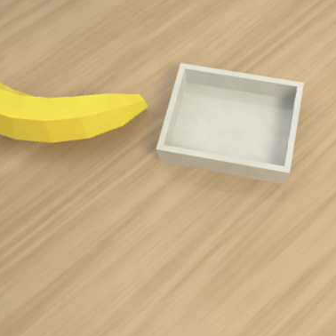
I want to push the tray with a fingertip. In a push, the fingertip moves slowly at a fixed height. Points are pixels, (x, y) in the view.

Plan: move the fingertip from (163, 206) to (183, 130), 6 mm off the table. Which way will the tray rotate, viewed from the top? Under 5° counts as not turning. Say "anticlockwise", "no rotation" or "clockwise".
clockwise
